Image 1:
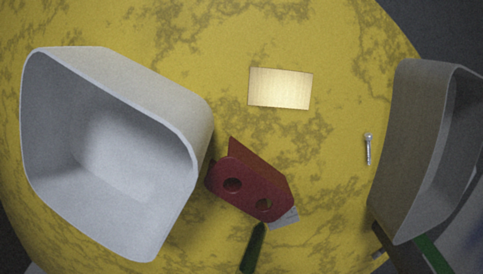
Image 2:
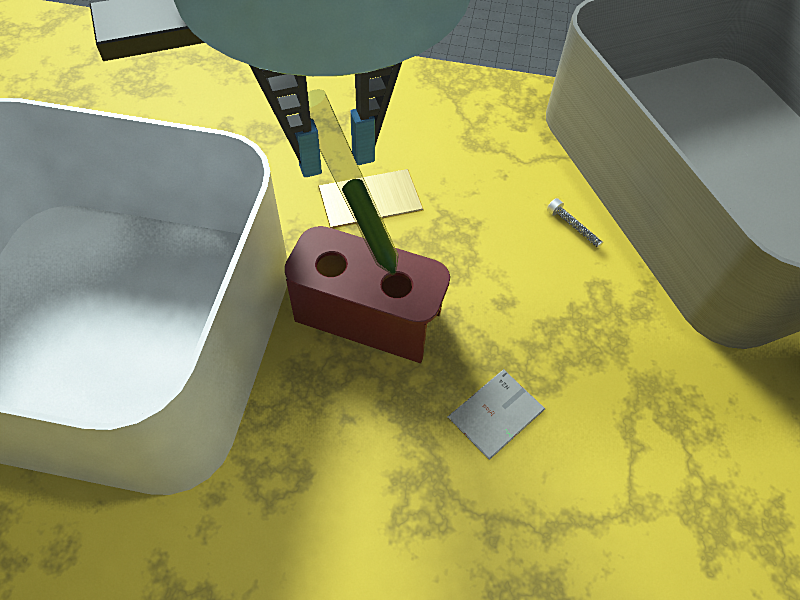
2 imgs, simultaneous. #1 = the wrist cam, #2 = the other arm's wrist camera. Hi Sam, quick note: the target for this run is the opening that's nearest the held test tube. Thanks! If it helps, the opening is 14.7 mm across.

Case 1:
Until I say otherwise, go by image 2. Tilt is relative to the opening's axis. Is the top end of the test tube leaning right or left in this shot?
Left.
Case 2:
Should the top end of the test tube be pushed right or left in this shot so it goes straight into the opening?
Right.
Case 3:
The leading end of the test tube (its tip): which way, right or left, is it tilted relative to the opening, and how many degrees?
Right, 19°
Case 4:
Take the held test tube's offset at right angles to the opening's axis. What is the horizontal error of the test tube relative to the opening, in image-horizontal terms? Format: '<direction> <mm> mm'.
left 1.7 mm
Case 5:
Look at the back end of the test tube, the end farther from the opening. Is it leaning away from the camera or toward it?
Away
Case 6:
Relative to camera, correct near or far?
Far
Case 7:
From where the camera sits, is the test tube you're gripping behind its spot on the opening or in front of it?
In front
